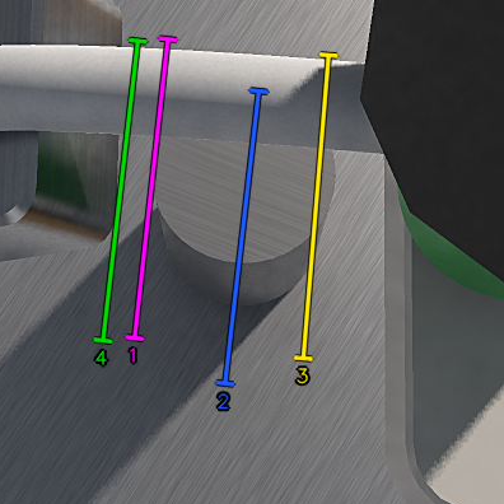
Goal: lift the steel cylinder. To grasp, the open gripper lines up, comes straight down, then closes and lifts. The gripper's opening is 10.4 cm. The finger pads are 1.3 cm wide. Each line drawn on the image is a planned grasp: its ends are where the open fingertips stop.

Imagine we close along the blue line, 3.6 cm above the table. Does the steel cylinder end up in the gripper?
Yes.
